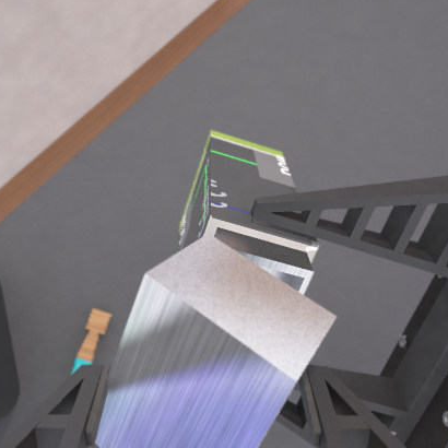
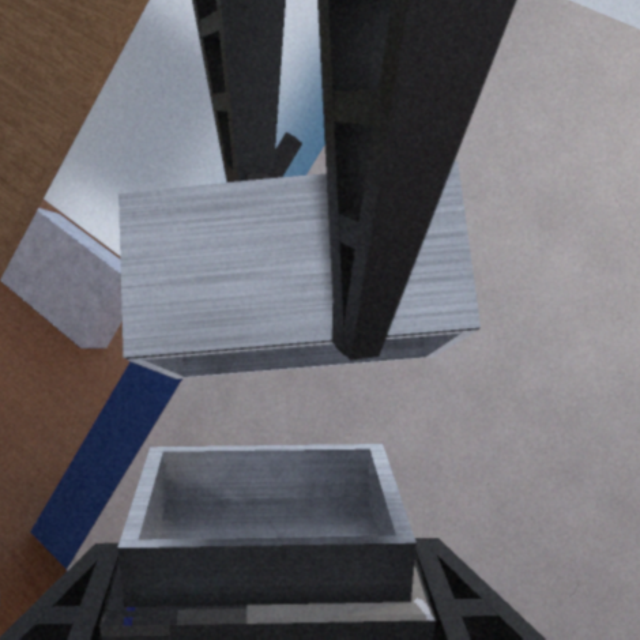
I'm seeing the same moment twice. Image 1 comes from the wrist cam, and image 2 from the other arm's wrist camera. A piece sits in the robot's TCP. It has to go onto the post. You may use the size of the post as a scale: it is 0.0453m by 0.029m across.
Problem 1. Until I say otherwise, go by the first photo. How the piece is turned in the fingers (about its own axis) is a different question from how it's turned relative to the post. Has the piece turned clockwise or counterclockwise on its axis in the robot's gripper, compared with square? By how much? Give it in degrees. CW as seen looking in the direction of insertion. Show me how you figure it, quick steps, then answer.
Across its leading end, its midline runs from (176, 310) to (290, 393)
Square in the fingers, that would run from (172, 330) to (297, 372)
So it's rolled about 21° clockwise
Answer: clockwise, 21°
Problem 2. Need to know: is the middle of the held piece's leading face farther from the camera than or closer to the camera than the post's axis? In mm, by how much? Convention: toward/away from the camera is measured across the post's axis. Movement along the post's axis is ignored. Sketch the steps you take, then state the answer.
The first photo: leading end at (231, 350), post at (240, 321)
The second photo: leading end at (302, 358), post at (267, 489)
Let g be the gap along the axis, d the offset away from the first photo's camera, and s the offset to the right in the first photo
s ≈ -3.1 mm
In the first photo it looks 6.7 mm out along the axis: 0.6 g + 0.8 d + 0.01 s = 6.7
In the second photo it looks 21.5 mm out along the axis: 0.82 g - 0.21 d - 0.52 s = 21.5
Solving: g = 22.2 mm, d = -8.2 mm
Answer: closer, 8.2 mm
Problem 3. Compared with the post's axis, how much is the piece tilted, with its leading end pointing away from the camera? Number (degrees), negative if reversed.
+8
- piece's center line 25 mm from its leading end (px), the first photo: (176, 410)
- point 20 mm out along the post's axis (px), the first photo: (244, 369)
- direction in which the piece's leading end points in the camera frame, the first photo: [0.47, -0.24, 0.85]
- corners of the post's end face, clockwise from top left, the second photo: (150, 447), (382, 443), (416, 542), (117, 547)
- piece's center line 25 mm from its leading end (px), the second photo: (290, 219)
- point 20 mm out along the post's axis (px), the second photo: (266, 384)
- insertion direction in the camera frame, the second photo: [0.00, 0.95, 0.32]
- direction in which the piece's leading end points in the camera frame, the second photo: [0.08, 0.98, -0.19]
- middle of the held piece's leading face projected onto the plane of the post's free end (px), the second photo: (301, 469)
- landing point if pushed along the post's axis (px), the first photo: (228, 300)
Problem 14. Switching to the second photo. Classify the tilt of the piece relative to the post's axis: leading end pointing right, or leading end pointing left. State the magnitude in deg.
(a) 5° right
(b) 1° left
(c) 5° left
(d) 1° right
a
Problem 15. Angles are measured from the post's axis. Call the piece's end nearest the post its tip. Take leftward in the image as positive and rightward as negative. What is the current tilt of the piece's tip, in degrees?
-5°
